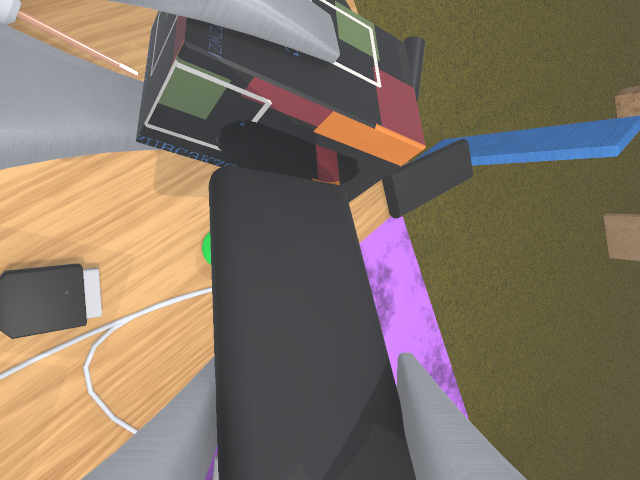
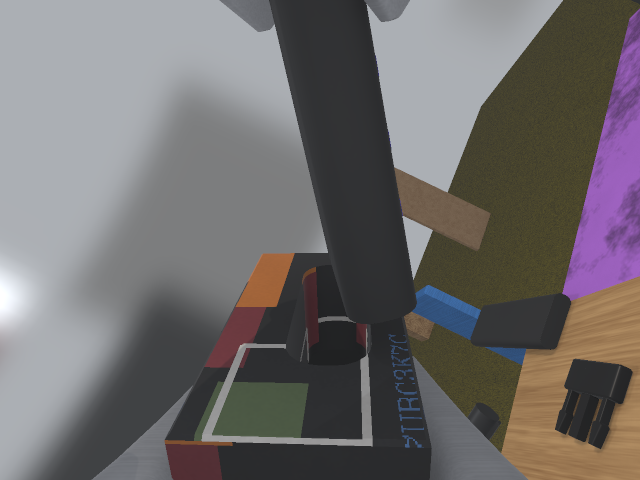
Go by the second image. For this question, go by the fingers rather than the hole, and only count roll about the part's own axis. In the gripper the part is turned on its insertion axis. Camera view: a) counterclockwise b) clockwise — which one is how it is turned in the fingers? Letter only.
b
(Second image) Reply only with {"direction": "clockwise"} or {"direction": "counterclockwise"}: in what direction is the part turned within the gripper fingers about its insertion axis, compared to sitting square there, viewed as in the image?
{"direction": "clockwise"}
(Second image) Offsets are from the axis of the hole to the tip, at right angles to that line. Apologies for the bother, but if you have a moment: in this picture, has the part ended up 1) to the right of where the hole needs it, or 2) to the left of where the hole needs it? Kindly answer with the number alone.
1
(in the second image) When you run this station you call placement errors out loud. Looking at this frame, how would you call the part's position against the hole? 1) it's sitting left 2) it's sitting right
2
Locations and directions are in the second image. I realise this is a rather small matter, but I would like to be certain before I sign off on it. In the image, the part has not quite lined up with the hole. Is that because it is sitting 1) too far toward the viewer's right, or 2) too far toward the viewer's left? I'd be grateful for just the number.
1
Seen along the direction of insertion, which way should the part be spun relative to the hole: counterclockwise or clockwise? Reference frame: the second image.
It should be spun clockwise.
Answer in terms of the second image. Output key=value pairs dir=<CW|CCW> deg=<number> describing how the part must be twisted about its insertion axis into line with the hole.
dir=CW deg=9
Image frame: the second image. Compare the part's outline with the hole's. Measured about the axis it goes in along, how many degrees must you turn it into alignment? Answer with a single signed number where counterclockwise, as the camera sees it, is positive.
-9 degrees
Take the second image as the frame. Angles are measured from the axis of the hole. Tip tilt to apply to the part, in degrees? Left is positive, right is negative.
+11°
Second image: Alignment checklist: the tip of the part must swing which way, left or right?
left
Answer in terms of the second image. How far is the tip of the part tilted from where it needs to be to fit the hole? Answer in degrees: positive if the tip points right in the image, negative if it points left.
+11°
